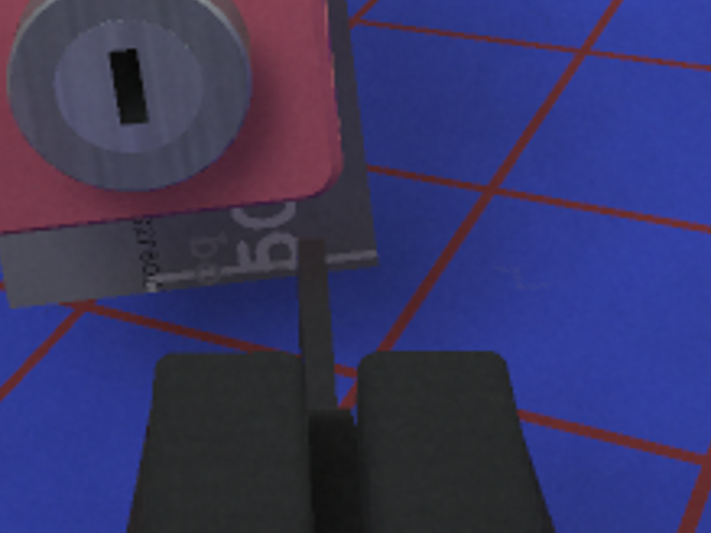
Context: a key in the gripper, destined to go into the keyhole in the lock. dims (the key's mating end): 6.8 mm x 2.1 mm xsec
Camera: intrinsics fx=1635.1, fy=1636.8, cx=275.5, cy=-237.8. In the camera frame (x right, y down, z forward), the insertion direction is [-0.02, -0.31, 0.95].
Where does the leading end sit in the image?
[309, 248]
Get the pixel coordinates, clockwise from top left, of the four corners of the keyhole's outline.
[108, 51], [136, 48], [149, 122], [120, 125]
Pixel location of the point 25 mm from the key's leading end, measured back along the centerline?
[324, 500]
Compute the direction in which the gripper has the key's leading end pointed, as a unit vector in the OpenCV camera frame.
[-0.02, -0.40, 0.92]
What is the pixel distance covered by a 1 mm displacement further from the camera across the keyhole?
10.4
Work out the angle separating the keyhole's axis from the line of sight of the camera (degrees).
29 degrees
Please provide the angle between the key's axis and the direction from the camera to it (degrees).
40 degrees
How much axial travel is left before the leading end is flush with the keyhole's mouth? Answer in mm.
12 mm
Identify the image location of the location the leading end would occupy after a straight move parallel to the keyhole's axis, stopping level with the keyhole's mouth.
[304, 169]
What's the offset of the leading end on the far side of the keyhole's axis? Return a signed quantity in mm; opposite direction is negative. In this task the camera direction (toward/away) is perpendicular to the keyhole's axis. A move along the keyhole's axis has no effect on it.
8
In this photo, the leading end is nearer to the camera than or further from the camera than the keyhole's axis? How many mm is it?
further, 8 mm
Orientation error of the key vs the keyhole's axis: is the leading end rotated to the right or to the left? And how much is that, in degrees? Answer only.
left, 1 degree
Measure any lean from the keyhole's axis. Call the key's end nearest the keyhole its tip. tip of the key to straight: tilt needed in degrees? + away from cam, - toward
+6°
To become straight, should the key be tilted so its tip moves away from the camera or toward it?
It should be tilted so its tip moves away from the camera.
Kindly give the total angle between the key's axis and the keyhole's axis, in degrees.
6 degrees
